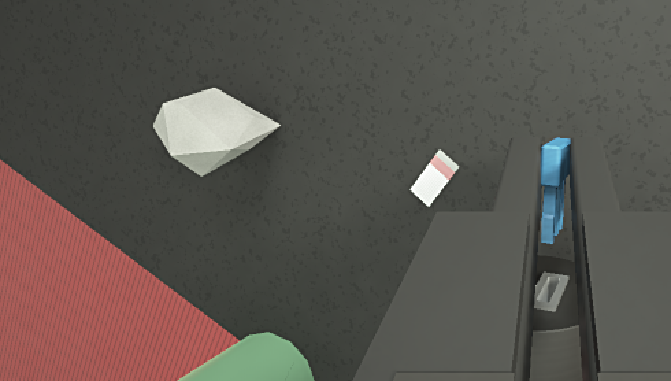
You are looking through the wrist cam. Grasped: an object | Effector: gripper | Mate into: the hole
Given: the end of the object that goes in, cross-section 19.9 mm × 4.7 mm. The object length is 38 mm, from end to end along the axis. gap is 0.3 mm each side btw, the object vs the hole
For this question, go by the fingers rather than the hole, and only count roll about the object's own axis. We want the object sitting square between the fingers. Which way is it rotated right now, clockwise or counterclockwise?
Right now it's rotated clockwise, by 13°.

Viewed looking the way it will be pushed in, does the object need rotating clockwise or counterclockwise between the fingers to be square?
counterclockwise
